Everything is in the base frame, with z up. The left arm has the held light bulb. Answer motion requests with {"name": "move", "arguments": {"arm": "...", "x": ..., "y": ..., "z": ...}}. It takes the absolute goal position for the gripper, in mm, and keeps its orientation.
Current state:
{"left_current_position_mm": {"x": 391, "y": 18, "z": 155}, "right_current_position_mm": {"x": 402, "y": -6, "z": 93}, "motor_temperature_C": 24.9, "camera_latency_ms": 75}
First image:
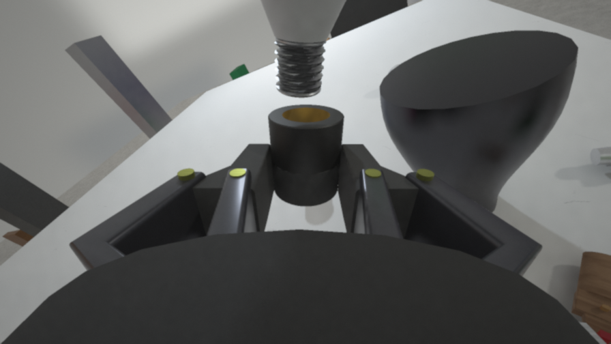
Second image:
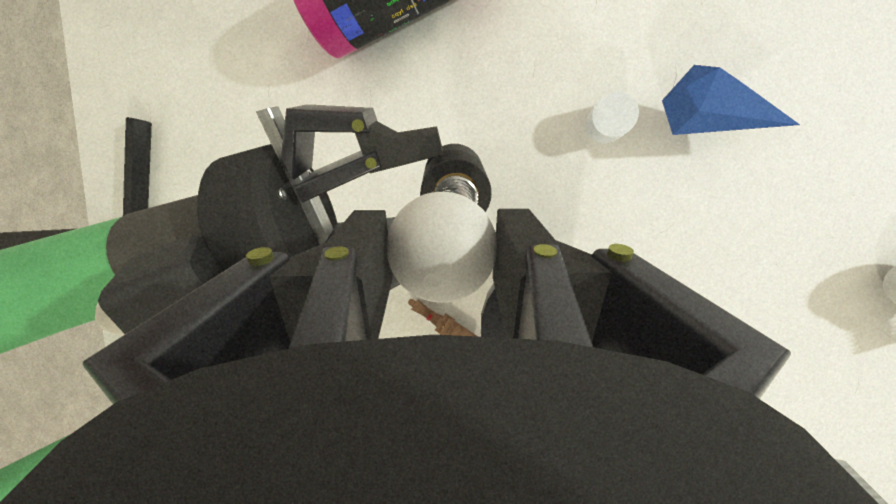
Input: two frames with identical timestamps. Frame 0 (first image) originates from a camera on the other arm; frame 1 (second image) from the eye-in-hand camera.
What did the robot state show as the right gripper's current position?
{"x": 402, "y": -6, "z": 93}

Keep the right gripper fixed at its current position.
{"name": "move", "arguments": {"arm": "right", "x": 402, "y": -6, "z": 93}}
